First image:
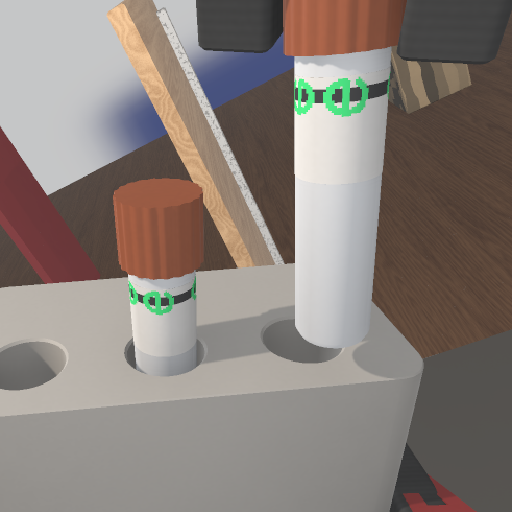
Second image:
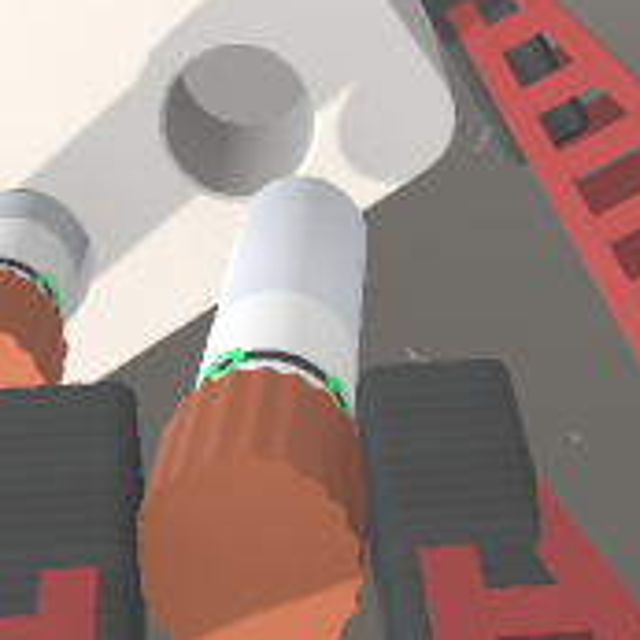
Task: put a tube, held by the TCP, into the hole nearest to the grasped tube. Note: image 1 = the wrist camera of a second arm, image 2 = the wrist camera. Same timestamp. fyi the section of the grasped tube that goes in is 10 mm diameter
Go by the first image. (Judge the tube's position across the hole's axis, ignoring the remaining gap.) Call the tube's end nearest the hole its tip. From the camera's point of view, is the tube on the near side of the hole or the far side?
The near side.
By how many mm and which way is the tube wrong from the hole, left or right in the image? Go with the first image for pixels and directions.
4 mm right
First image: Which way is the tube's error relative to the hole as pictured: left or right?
Right
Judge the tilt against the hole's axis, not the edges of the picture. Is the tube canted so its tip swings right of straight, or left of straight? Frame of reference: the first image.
Right
